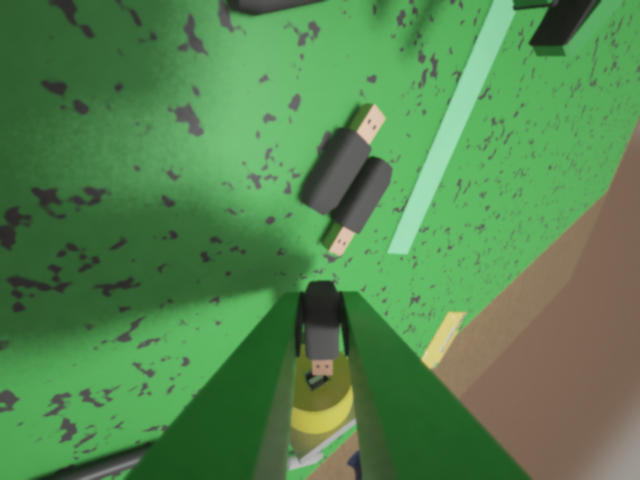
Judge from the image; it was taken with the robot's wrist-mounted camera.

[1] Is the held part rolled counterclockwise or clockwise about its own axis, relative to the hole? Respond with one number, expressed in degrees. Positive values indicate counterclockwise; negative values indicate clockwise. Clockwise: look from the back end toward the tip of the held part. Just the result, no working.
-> -33

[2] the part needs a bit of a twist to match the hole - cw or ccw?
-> ccw

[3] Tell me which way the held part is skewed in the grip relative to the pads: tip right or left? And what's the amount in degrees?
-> 0 degrees
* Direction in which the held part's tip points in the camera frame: [0.02, 0.86, 0.51]
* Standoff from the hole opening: 7.6 mm
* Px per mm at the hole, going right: 2.3
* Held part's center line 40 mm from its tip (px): (321,294)
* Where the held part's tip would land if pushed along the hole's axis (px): (322,378)
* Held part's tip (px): (322,367)

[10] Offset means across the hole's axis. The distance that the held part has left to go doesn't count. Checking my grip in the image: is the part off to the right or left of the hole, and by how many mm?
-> Right, 2.8 mm
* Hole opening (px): (316,377)
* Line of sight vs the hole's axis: 34 degrees
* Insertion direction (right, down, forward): [0.02, 0.86, 0.51]
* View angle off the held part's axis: 35 degrees
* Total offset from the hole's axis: 2.9 mm
